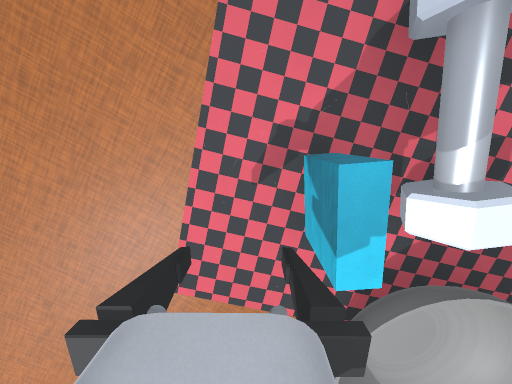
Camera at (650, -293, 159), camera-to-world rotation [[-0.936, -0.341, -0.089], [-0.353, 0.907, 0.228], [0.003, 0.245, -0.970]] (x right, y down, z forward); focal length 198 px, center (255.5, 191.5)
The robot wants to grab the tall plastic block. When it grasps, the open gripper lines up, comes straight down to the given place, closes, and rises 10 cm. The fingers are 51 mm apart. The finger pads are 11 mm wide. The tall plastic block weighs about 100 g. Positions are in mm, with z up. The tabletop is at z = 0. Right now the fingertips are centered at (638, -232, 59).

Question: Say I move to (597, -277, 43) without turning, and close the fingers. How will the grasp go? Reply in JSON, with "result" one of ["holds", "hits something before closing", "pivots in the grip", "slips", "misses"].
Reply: {"result": "holds"}

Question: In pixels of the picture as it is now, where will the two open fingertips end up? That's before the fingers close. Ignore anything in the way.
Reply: (285, 200) and (369, 200)

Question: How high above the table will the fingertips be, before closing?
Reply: 43 mm

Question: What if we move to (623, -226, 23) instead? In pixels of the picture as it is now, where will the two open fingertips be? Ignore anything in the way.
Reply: (224, 240) and (291, 240)

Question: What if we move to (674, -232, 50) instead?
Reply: (138, 228) and (224, 228)

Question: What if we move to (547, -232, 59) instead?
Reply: (337, 302) and (421, 303)

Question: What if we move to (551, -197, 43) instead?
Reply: (301, 320) and (371, 320)

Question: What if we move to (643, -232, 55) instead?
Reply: (185, 248) and (273, 248)

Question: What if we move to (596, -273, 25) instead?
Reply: (281, 197) and (353, 198)

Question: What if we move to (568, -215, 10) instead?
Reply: (282, 265) and (342, 265)

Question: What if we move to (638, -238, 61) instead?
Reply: (193, 247) and (286, 247)
